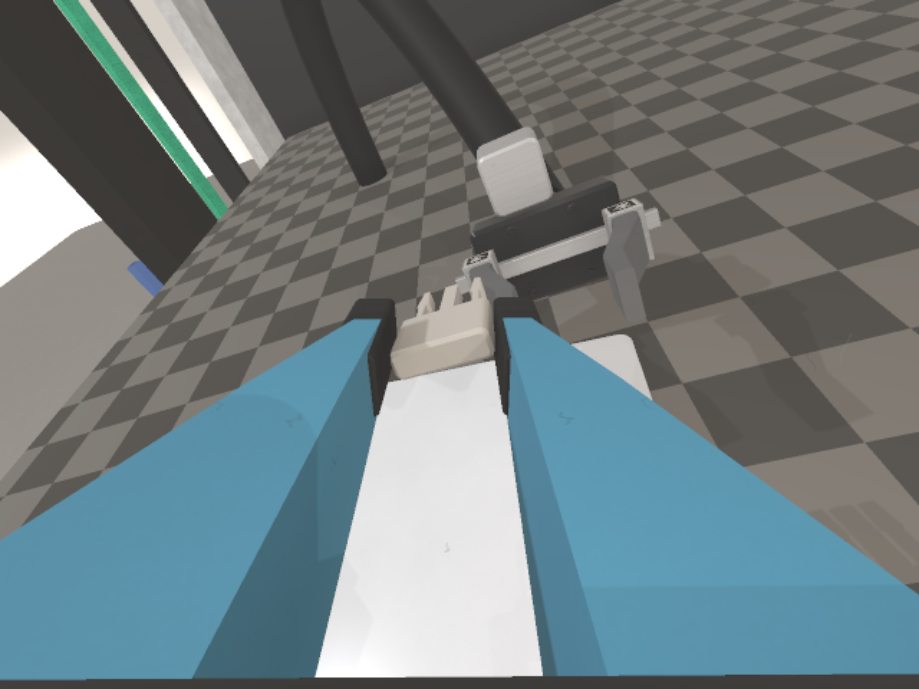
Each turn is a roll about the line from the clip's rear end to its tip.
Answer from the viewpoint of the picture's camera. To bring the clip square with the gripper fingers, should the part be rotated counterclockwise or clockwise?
clockwise

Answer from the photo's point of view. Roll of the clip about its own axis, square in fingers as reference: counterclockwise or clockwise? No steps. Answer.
counterclockwise

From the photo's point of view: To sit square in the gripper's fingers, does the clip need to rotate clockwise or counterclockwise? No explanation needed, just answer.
clockwise

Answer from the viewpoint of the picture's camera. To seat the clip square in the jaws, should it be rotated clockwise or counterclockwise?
clockwise
